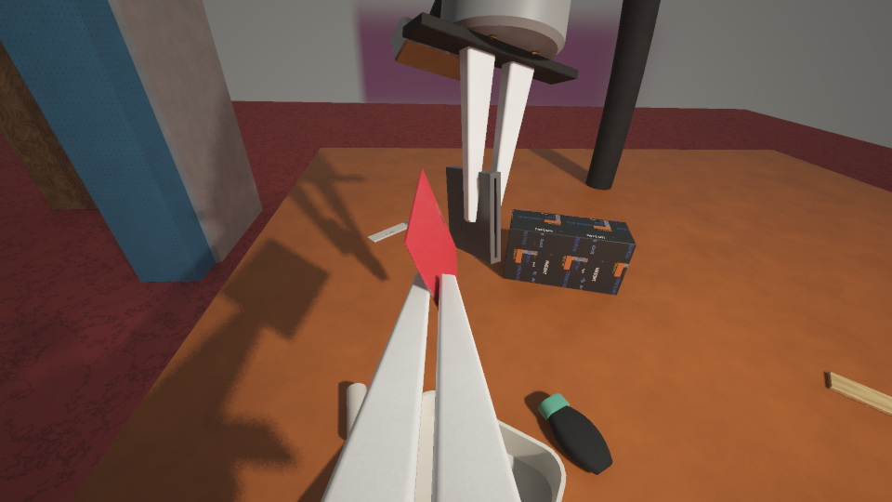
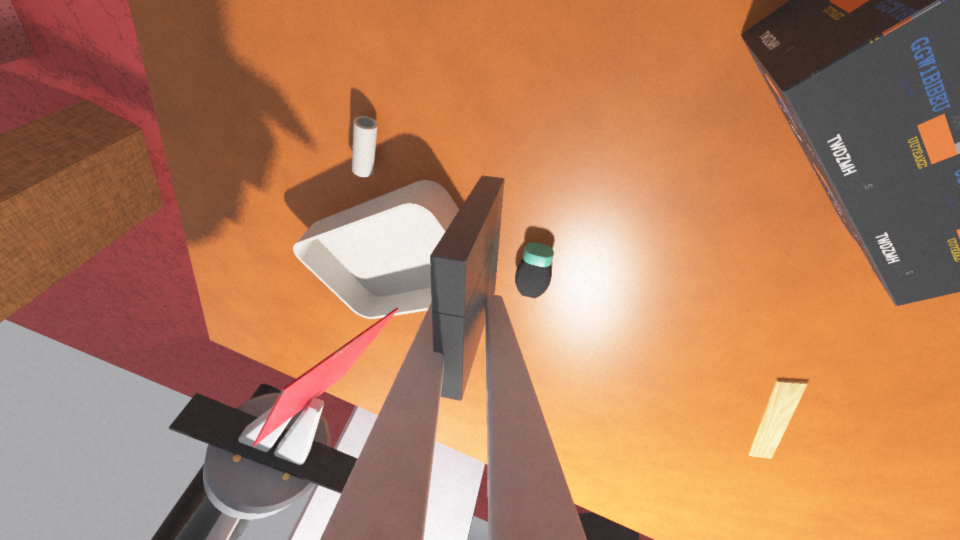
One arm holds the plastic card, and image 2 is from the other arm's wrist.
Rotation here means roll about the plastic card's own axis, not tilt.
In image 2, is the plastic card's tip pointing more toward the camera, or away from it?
Toward

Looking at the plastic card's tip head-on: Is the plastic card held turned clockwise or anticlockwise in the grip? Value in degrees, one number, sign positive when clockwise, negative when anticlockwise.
24.6

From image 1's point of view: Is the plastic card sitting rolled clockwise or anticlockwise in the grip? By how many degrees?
Anticlockwise, 24.6°
